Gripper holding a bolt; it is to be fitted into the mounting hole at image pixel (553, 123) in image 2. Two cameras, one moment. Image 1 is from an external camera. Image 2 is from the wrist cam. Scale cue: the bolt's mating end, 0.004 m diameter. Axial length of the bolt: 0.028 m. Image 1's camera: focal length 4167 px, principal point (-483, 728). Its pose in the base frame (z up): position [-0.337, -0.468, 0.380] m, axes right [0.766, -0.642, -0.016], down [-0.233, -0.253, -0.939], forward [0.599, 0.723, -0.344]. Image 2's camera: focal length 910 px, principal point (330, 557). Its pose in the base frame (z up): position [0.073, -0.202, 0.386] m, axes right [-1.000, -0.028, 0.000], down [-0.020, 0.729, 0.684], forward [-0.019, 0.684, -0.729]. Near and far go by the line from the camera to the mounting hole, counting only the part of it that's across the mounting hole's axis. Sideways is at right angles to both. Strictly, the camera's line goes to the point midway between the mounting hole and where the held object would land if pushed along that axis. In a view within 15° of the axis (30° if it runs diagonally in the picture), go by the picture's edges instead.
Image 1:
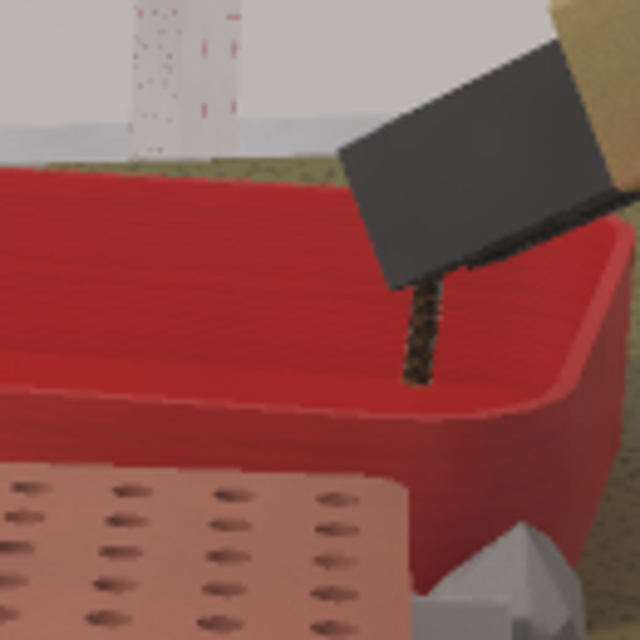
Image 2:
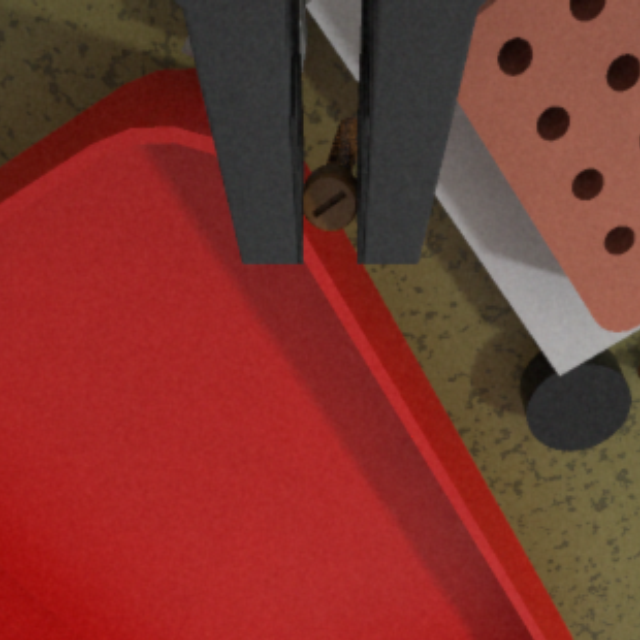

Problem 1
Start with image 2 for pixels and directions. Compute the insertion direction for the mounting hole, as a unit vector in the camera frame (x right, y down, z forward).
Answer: [0.00, -0.68, 0.73]
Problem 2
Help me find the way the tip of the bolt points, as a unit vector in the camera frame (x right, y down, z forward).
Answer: [0.12, -0.68, 0.72]
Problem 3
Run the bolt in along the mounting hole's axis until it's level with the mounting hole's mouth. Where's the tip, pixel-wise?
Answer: (349, 113)
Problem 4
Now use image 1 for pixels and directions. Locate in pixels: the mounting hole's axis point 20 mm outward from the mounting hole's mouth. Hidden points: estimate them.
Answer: (242, 333)
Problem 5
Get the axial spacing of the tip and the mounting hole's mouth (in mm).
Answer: 7.8 mm
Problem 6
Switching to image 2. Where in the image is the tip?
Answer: (350, 130)
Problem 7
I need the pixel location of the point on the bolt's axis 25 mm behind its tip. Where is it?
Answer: (331, 195)
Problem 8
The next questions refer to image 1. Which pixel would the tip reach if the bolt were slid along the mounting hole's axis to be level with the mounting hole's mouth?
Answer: (412, 444)
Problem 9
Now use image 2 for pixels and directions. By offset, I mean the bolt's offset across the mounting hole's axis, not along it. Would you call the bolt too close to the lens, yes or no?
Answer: Yes
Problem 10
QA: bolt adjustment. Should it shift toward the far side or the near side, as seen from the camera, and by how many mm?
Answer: Far side, 13.6 mm
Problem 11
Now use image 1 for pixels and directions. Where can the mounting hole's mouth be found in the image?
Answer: (235, 495)
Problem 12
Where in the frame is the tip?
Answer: (415, 384)
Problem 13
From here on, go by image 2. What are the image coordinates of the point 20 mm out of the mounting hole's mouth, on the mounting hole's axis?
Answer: (578, 170)
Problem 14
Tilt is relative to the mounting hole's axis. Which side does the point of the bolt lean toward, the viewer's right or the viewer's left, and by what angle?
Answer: The viewer's right, 6°
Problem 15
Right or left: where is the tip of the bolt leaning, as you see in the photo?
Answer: right
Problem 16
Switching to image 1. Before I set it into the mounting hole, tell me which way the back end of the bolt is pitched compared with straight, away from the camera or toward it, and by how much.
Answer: Away from the camera by 5°
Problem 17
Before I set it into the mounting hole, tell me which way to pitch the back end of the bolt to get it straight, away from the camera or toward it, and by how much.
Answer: Toward the camera by 5°
